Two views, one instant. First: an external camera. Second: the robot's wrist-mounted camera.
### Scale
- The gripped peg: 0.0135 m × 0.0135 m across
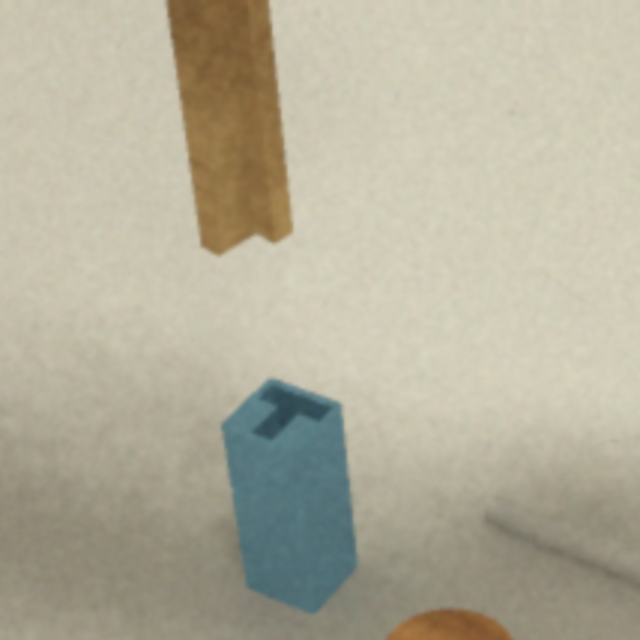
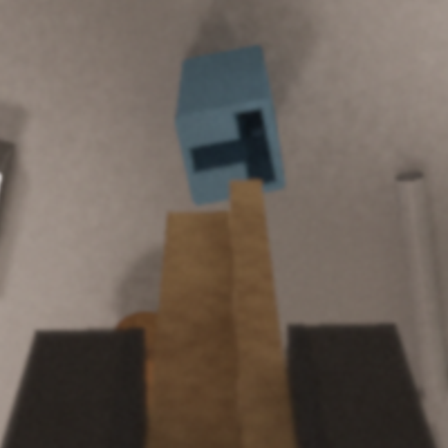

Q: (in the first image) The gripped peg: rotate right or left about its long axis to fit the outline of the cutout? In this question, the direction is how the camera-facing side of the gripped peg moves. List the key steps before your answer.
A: Across its tip, its midline runs from x=209, y=251 to x=266, y=218
Matched to the cutout, that would run from x=215, y=254 to x=260, y=216
So it's rolled about 11° left
Answer: Right

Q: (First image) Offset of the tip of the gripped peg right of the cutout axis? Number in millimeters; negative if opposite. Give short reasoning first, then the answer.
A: Tip at x=238, y=235, cutout at x=281, y=414
Gap along the axis ≈ 40.4 mm
Pushed straight in, it lands at x=262, y=416
Its miss has a component of 19.2 px left
Scale that way ≈ 5.37 px/mm
Offset = 19.2 / 5.37 = 3.6 mm
Answer: -3.6
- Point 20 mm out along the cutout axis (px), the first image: x=271, y=328
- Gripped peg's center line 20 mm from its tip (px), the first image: x=225, y=133
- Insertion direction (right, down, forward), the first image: [-0.02, 0.68, 0.73]
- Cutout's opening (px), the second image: x=230, y=153
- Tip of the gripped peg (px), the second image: x=214, y=225
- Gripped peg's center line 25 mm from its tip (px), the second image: x=215, y=298
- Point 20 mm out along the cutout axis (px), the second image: x=231, y=192
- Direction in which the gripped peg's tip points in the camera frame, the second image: [-0.03, -0.29, 0.96]
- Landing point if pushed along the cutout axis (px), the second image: x=215, y=140

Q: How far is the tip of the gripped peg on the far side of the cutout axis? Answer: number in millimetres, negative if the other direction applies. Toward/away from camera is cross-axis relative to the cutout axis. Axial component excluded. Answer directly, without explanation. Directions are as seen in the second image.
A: -2.4

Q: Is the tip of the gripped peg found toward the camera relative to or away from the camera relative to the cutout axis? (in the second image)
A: Toward

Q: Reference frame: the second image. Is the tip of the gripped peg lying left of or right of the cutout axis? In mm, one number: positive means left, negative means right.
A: 2.6

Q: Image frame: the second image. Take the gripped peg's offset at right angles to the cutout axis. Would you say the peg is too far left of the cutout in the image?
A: Yes
